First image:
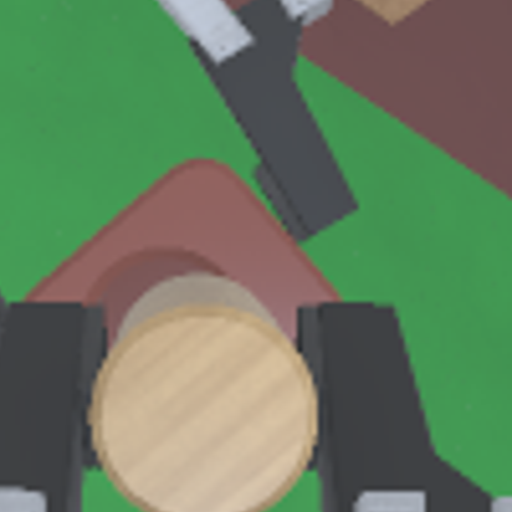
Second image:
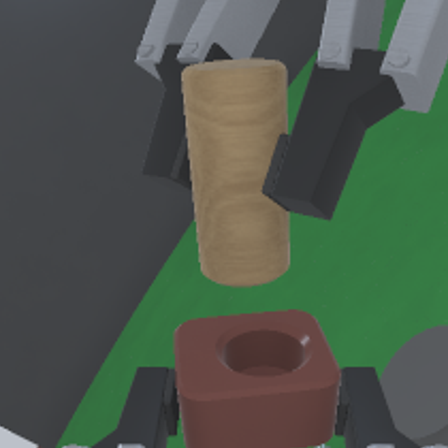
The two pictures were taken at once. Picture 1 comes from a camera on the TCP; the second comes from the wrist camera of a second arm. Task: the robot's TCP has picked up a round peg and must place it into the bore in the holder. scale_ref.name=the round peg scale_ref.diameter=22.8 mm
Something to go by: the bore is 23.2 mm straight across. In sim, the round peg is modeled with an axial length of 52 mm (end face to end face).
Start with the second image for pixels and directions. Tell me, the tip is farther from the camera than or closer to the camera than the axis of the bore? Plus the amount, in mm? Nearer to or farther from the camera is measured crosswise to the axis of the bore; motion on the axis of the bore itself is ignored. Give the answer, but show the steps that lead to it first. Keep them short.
Tip at (245, 267), bore at (263, 346)
Gap along the axis ≈ 23.1 mm
Pushed straight in, it lands at (247, 341)
Its miss has a component of 5.5 px farther from the camera
Scale that way ≈ 2.03 px/mm
Offset = 5.5 / 2.03 = 2.7 mm
=> farther, 2.7 mm
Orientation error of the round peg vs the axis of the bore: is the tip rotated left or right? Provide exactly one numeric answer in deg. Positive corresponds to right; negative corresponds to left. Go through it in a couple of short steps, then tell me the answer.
Tip at (245, 267)
50 mm back along its center line: (233, 72)
If it were straight, that would be at (240, 71)
The difference has a component of 6.7 px left
At about 4.58 px/mm, that's 6.7 / 4.58 = 1.5 mm
Its back end leans asin(1.5 / 50) = 2° that way, so its tip points right
=> 2
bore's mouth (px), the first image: (164, 333)
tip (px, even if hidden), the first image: (198, 355)
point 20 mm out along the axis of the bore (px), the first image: (160, 353)
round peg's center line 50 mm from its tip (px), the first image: (204, 416)
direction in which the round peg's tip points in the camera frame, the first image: [-0.02, -0.16, 0.99]
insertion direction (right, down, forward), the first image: [0.00, -0.20, 0.98]
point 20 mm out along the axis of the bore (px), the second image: (263, 282)
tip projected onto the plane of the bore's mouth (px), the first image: (199, 332)
